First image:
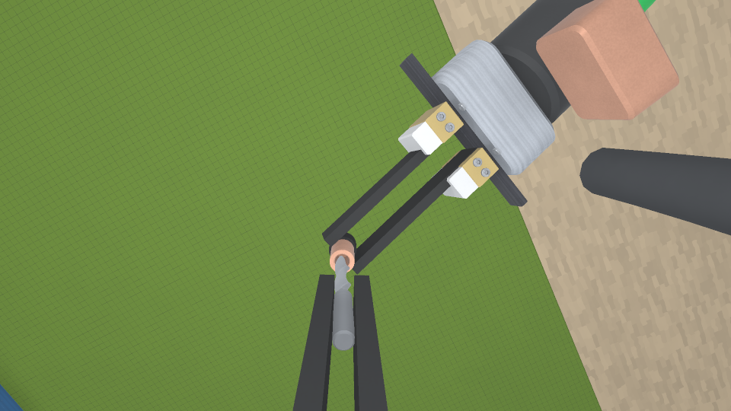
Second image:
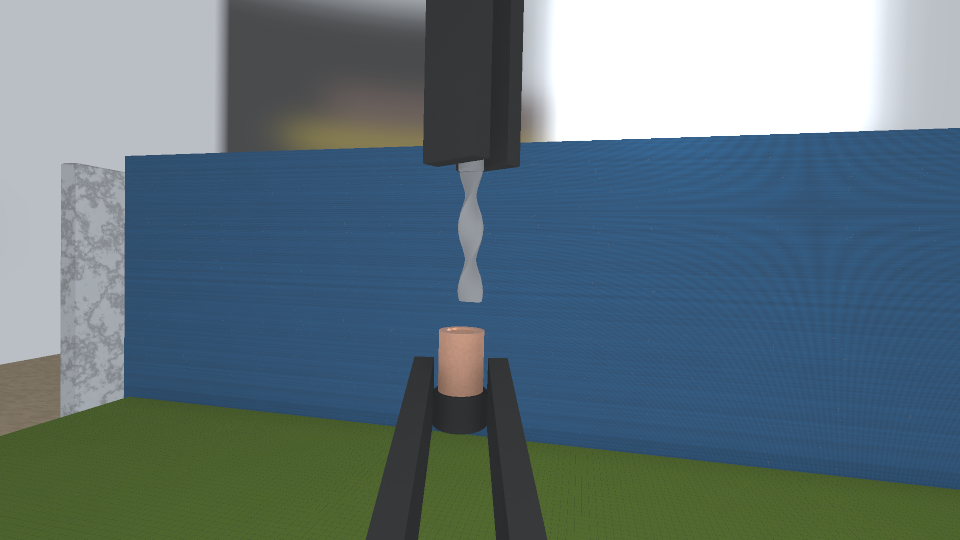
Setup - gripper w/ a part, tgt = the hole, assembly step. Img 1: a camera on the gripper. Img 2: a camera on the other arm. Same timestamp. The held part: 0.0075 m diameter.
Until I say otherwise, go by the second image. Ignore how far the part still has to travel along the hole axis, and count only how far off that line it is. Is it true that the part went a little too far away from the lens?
No

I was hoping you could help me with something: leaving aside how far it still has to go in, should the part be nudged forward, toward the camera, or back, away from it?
back

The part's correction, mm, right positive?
-2.3 mm
